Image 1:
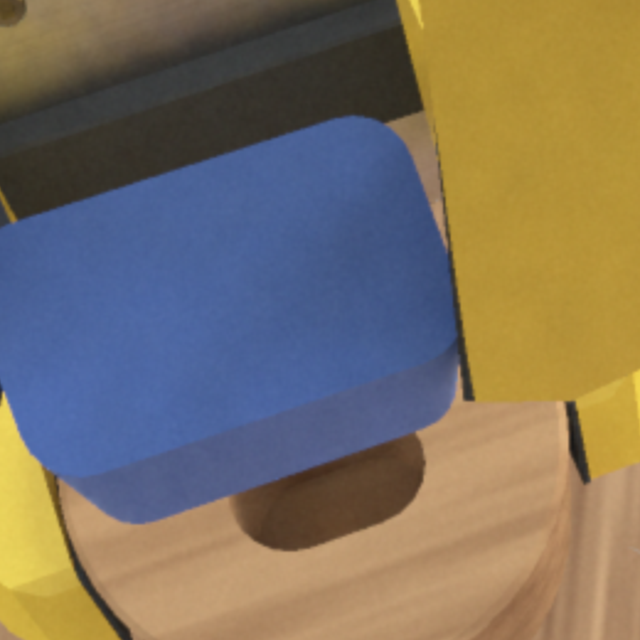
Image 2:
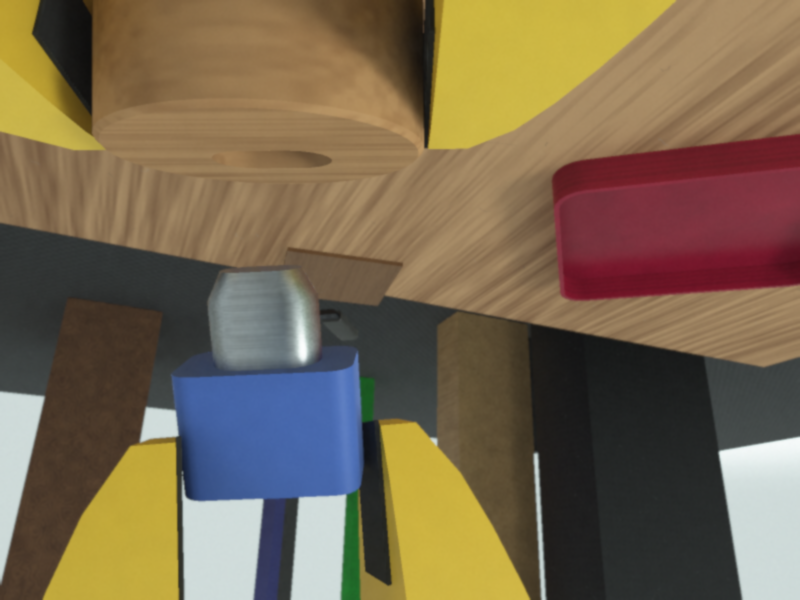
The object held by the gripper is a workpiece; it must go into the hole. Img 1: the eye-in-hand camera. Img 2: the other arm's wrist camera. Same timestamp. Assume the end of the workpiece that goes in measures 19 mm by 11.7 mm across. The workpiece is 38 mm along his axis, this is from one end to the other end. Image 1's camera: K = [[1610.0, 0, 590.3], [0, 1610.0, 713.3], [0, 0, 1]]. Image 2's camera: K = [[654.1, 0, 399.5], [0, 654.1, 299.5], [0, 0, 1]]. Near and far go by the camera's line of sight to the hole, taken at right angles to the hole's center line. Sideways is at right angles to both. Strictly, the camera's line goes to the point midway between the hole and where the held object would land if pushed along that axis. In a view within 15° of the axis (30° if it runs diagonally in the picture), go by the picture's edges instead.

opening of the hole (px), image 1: [326, 477]
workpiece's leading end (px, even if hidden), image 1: [271, 415]
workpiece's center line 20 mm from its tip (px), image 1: [248, 360]
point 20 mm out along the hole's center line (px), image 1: [290, 403]
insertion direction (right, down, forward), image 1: [0.00, 0.19, 0.98]
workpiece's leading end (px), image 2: [261, 268]
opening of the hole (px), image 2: [272, 160]
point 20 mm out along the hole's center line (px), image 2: [272, 275]
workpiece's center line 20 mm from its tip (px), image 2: [270, 380]
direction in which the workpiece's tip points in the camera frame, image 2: [-0.05, -0.98, -0.17]
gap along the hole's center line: 18.8 mm
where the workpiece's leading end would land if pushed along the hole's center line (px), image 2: [261, 160]
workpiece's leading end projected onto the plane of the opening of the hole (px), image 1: [308, 483]

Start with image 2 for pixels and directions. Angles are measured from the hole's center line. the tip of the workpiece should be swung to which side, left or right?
right

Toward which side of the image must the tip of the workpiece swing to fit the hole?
Right

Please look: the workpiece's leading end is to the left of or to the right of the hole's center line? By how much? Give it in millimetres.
1.9 mm left

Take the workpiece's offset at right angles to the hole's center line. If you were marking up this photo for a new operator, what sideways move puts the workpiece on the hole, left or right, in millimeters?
Right, 1.9 mm

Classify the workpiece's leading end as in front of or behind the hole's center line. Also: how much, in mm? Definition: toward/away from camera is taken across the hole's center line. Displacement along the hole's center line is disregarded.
0.4 mm behind

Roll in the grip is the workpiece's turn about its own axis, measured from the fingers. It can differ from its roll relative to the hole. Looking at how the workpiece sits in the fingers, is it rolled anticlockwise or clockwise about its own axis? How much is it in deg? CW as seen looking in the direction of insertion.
19 degrees anticlockwise

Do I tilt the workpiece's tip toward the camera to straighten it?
No.

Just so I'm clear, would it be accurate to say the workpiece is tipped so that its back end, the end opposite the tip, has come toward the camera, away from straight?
No
